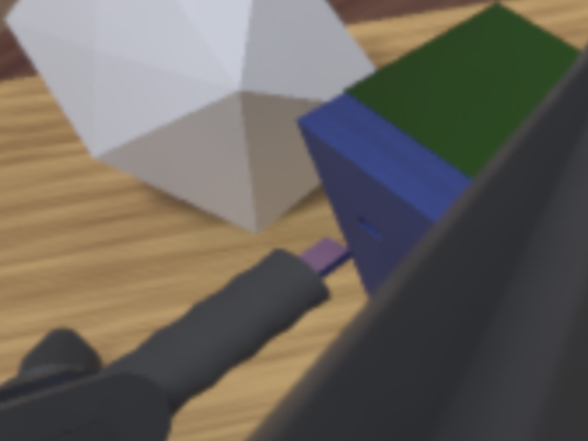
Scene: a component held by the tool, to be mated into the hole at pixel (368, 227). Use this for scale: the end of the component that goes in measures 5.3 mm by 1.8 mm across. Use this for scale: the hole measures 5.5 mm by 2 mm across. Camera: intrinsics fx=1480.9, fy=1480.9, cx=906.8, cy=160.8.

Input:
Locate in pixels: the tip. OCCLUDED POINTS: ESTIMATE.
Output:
(339, 246)
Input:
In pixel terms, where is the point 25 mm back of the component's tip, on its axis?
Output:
(197, 349)
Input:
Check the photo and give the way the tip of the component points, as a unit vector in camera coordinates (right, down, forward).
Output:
[0.55, -0.53, 0.65]
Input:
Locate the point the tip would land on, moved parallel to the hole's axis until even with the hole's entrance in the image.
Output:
(382, 219)
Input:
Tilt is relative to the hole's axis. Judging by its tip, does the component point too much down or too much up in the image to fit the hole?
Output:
up
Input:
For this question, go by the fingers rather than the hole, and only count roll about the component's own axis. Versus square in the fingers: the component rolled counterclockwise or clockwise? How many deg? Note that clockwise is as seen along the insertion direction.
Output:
Hard to tell from this view: somewhere between 45 deg clockwise and 1 deg counterclockwise. I'd look again from closer, or from another side.
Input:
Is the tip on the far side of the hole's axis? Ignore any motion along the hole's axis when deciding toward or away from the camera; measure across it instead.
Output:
No
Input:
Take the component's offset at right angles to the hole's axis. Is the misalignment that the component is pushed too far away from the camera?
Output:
No
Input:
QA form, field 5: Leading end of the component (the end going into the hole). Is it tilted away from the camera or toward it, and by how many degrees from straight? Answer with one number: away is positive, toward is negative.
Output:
8°
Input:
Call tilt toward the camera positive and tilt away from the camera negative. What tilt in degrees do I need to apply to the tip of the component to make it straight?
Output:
+8°
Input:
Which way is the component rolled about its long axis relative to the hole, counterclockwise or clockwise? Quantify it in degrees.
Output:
Can't tell exactly from this view: probably between 36 deg clockwise and 10 deg counterclockwise. A closer look or another angle would help.
